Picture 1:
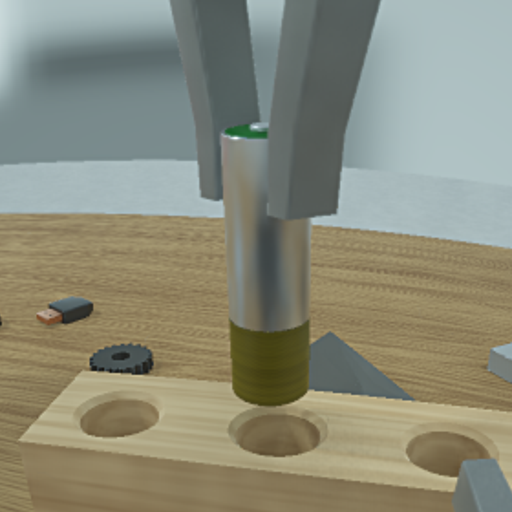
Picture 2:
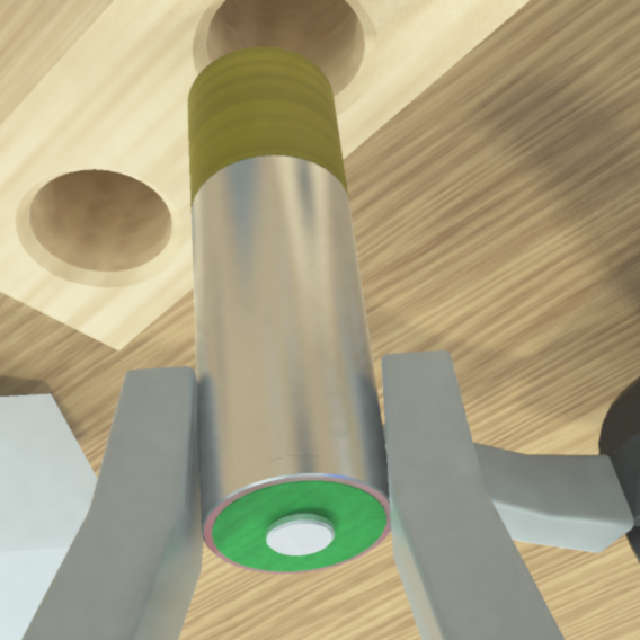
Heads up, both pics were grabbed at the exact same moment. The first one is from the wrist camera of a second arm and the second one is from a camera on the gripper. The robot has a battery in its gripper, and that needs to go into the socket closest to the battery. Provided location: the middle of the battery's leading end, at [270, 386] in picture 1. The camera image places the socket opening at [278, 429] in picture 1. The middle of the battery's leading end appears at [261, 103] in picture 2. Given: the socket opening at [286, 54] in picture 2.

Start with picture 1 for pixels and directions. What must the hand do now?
Swing the battery's back end 3.9 degrees farther from the camera, pivoting on its tip. Shift the battery 2.1 mm right and 3.3 mm closer to the camera. Then slide it straight in.

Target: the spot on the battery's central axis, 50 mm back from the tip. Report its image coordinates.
[267, 210]

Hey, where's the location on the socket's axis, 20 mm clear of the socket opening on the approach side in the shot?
[278, 364]

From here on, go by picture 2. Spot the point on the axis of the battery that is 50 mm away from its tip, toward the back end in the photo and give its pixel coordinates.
[286, 381]

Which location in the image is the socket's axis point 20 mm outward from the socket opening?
[289, 140]

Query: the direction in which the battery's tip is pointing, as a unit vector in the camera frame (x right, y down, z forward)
[-0.12, -0.77, 0.63]

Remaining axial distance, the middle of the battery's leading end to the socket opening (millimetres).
11.6 mm

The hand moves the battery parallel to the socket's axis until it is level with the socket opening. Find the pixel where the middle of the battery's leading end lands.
[260, 55]

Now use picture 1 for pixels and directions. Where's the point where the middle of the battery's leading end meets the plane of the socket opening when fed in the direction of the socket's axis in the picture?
[270, 423]
